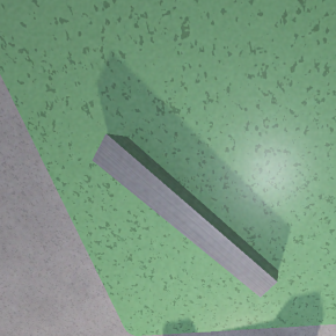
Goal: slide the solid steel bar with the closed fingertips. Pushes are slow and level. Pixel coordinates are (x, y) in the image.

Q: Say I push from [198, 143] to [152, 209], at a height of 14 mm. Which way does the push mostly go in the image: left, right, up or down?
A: down

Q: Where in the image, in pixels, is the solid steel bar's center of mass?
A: [199, 223]

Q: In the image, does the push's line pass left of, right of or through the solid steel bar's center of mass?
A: Left of it

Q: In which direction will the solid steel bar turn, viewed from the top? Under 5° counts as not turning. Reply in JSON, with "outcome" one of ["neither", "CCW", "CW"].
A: {"outcome": "CCW"}
